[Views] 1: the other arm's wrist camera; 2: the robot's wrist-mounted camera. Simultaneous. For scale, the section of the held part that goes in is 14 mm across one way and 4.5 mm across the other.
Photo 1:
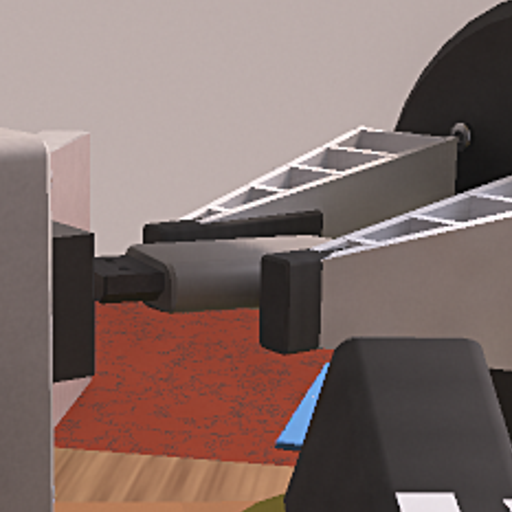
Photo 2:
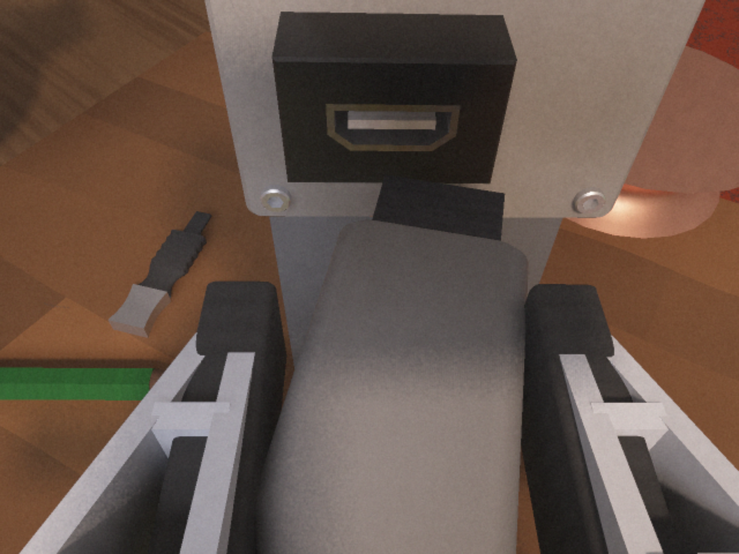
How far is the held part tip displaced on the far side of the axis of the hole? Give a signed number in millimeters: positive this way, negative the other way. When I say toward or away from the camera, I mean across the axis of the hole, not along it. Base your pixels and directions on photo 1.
6

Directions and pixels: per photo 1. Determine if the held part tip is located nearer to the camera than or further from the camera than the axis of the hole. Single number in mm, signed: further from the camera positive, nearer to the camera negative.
6

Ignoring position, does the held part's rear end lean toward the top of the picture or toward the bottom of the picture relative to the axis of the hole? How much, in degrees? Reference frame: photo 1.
4° down

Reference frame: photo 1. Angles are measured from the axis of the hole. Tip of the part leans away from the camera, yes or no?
Yes

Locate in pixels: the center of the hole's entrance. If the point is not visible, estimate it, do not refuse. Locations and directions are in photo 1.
(43, 284)

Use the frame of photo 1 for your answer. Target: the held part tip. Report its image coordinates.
(88, 281)

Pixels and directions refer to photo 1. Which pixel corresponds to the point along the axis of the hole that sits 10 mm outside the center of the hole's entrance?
(106, 275)

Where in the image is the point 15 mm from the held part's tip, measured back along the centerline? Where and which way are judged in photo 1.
(184, 275)

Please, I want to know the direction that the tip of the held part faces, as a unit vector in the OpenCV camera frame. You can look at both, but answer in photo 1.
[-0.96, 0.07, -0.27]

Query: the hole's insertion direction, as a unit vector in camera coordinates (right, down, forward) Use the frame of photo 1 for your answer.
[-0.88, 0.13, -0.45]

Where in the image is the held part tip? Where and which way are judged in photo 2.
(442, 196)

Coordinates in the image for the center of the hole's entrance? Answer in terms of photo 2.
(392, 128)

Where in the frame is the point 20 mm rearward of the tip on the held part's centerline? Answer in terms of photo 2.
(417, 334)

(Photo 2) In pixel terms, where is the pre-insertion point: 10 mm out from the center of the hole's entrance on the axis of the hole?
(394, 180)

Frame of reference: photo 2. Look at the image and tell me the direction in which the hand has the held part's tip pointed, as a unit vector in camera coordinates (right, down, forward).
[0.19, -0.76, 0.62]

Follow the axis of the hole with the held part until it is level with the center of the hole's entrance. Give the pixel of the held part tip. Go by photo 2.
(435, 142)

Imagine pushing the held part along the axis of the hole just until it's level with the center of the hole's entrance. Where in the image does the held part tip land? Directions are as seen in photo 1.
(24, 290)

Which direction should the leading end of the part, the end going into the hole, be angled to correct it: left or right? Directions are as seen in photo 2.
left

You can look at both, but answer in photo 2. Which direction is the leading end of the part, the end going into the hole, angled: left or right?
right
